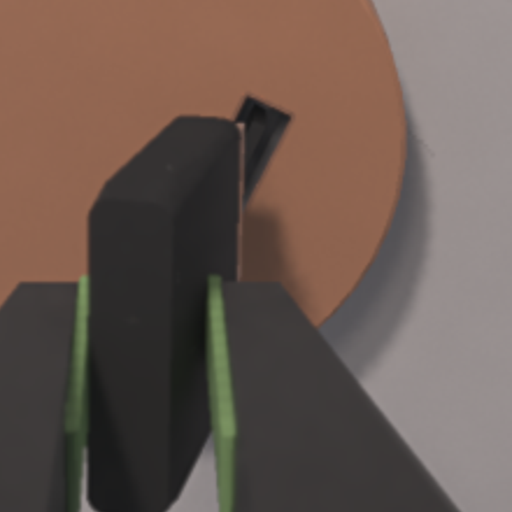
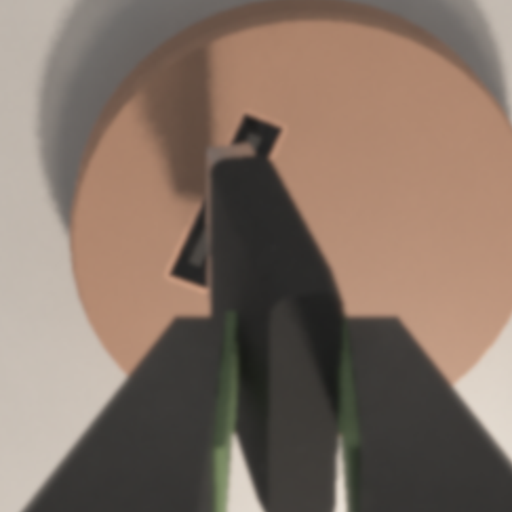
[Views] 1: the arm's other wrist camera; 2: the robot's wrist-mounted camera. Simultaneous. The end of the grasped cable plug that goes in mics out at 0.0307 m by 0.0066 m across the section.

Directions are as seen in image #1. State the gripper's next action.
Tilt the grasped cable plug's back end 9 degrees right and 4 degrees farther from the camera, pivoting on its leading end. Roll it 25 degrees clockwise, as seen from its back end. Then push it straight in.
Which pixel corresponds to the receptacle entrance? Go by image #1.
(220, 200)
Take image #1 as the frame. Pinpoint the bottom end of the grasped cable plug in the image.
(217, 235)
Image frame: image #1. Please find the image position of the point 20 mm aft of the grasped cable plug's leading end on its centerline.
(183, 283)
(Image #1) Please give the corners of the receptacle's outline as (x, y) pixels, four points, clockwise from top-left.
(247, 94), (292, 116), (195, 302), (152, 282)
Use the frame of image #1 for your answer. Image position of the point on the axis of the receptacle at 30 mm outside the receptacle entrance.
(210, 286)
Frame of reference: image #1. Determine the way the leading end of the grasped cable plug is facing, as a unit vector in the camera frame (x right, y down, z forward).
[0.24, -0.19, 0.95]
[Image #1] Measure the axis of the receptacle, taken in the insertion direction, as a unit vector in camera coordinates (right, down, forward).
[0.09, -0.27, 0.96]
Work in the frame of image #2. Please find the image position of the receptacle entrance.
(224, 203)
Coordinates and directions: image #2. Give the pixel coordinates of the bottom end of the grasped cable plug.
(228, 236)
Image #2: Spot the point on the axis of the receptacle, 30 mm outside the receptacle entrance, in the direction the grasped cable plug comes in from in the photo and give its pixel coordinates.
(233, 287)
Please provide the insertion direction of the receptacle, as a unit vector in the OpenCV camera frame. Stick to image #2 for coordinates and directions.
[-0.09, -0.35, 0.93]
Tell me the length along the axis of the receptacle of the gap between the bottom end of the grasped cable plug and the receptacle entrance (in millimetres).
13.1
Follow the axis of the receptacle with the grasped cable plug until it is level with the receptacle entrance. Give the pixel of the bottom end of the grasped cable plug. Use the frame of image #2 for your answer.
(224, 202)
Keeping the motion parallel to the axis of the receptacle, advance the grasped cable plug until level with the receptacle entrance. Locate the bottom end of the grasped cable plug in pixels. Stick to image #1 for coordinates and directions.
(221, 201)
